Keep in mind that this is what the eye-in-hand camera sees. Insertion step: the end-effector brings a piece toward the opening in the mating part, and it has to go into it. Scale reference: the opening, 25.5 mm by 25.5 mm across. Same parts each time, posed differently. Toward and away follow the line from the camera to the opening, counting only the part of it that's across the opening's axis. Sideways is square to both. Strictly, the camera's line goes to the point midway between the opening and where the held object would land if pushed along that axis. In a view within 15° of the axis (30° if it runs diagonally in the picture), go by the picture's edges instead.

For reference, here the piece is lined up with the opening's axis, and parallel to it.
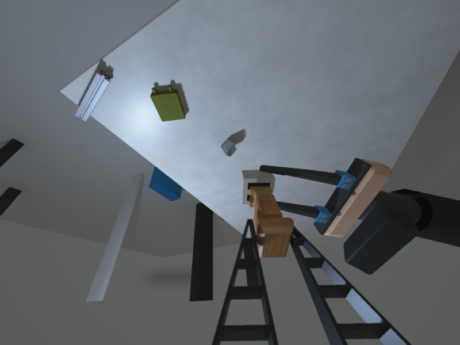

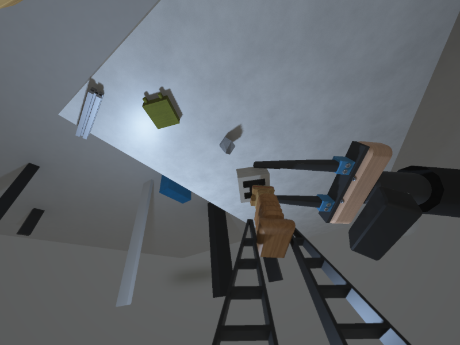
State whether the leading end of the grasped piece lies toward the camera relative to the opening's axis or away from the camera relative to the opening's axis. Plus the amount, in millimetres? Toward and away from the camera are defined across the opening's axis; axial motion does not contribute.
4 mm away

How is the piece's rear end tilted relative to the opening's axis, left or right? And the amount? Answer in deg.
3 deg left

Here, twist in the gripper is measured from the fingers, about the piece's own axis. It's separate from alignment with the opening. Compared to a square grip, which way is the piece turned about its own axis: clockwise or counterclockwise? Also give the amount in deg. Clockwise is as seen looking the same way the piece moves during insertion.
3 deg clockwise

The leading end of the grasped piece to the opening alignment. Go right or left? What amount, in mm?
6 mm left
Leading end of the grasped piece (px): x=260, y=192
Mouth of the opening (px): x=254, y=189
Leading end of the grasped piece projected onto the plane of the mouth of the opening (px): x=260, y=190
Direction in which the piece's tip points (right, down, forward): [0.03, -0.50, 0.87]

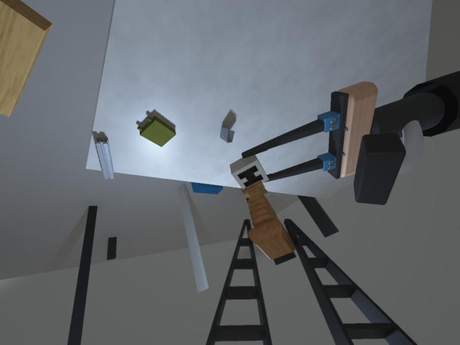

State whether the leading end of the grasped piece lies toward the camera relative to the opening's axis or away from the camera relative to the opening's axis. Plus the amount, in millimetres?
1 mm away

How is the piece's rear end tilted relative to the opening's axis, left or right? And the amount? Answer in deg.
0 deg

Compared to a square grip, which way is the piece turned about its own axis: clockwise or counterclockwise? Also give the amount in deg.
31 deg counterclockwise

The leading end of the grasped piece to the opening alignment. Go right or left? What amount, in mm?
0 mm
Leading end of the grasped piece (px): x=255, y=189
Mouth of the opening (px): x=250, y=177
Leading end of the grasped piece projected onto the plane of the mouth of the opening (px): x=250, y=177
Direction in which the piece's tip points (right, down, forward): [-0.09, -0.57, 0.82]

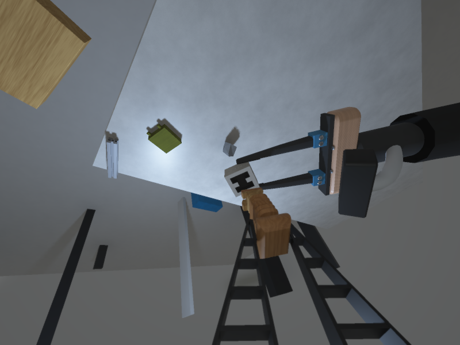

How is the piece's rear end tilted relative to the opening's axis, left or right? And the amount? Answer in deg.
9 deg right

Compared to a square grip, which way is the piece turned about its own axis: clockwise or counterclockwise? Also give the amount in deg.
4 deg counterclockwise

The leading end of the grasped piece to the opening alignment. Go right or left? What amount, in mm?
6 mm left
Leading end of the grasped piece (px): x=250, y=195
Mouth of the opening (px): x=242, y=182
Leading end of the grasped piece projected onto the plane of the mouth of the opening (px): x=247, y=182
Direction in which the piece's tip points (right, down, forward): [-0.15, -0.40, 0.91]

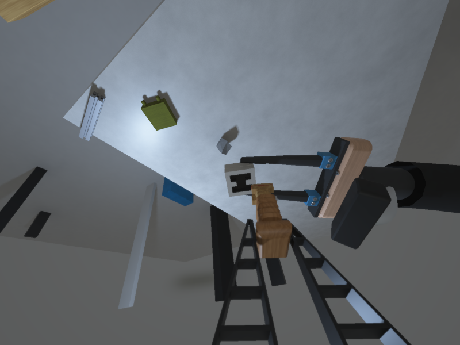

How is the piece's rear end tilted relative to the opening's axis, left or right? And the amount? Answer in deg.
4 deg left

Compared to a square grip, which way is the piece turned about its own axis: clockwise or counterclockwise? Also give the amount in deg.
6 deg counterclockwise

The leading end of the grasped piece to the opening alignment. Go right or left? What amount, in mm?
21 mm left
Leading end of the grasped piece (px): x=261, y=190
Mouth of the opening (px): x=241, y=183
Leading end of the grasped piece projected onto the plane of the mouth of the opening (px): x=258, y=182
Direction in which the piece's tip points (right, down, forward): [0.03, -0.56, 0.83]

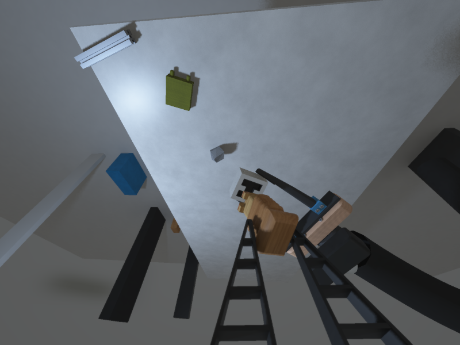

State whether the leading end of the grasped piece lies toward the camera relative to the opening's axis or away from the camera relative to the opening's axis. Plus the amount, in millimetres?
4 mm away

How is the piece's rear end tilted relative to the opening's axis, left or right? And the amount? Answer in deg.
11 deg right

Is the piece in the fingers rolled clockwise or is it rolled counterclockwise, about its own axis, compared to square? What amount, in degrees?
18 deg clockwise

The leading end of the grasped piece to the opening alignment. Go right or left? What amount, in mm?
6 mm right
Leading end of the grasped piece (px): x=248, y=200
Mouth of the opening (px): x=249, y=190
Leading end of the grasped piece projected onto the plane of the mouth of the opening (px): x=246, y=194
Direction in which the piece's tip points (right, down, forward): [-0.22, -0.26, 0.94]

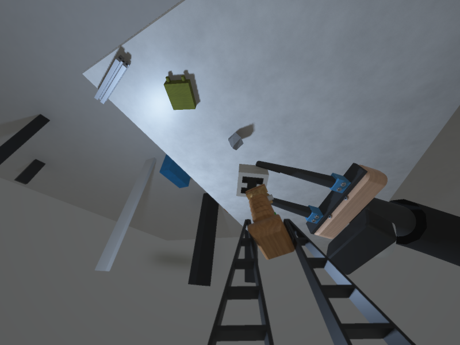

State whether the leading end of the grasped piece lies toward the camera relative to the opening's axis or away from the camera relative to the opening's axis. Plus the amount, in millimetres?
1 mm away

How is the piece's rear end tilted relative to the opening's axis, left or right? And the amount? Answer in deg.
6 deg right

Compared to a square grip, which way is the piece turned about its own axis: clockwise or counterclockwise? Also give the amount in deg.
27 deg counterclockwise

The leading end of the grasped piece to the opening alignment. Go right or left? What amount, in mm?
6 mm left
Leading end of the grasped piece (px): x=257, y=193
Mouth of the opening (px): x=251, y=186
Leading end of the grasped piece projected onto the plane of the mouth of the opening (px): x=257, y=186
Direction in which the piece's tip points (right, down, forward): [-0.01, -0.47, 0.88]

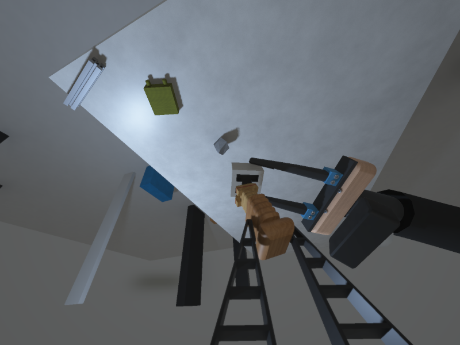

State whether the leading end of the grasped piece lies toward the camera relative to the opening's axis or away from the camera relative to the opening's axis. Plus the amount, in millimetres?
3 mm away

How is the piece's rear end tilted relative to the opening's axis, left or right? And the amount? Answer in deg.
14 deg right

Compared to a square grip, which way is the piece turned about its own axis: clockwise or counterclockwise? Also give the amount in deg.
1 deg clockwise

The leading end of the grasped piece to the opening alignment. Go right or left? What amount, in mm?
5 mm right
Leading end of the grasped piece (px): x=243, y=190
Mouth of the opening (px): x=246, y=184
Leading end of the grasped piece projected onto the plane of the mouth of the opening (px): x=242, y=187
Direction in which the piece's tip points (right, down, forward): [-0.30, -0.54, 0.78]
